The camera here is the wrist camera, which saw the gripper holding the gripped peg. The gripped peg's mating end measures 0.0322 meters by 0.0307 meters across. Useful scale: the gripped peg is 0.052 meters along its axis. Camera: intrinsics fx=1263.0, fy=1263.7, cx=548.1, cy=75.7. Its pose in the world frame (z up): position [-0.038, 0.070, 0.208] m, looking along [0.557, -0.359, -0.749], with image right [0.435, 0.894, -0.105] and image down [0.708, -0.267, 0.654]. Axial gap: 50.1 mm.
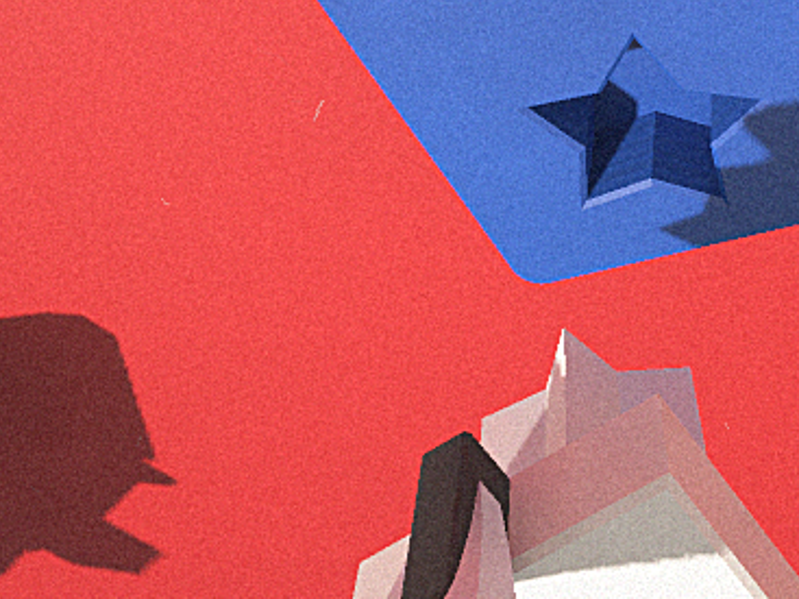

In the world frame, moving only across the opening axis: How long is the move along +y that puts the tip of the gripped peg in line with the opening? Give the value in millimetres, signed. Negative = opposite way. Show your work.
Move right ≈ 4.4 mm, along [0.45, 0.89, 0.00]
Move to the far side ≈ -12.4 mm, along [0.89, -0.45, 0.00]
y: 4.4 × 0.89 + -12.4 × -0.45 = 9.5 mm
Answer: 9.5
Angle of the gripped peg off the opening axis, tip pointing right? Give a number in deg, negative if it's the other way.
-5
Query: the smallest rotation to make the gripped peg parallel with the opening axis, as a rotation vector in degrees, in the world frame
[14, 16, 0]
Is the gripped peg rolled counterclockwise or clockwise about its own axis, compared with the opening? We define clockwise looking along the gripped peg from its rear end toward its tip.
Counterclockwise
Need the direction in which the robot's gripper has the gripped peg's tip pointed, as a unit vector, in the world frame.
[0.28, -0.24, -0.93]
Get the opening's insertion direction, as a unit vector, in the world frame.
[0.00, 0.00, -1.00]
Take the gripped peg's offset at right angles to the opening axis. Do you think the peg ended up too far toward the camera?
No
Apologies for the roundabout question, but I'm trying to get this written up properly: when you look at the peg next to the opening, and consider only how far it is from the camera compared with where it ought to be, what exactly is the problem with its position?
It's too far from the camera
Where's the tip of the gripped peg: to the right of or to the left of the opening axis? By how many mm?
Left, 4.4 mm
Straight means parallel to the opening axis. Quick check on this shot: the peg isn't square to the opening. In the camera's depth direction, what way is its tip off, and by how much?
Away from the camera, 21°
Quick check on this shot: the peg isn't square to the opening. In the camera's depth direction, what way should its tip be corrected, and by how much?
Toward the camera, 21°
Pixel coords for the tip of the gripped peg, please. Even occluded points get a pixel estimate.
[594, 421]
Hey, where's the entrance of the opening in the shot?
[645, 135]
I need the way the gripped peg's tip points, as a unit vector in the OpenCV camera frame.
[0.00, -0.34, 0.94]
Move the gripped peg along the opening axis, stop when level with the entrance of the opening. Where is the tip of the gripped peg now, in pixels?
[616, 182]
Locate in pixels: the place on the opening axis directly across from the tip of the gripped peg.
[628, 375]
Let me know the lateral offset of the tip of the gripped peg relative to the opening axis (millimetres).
13.2 mm
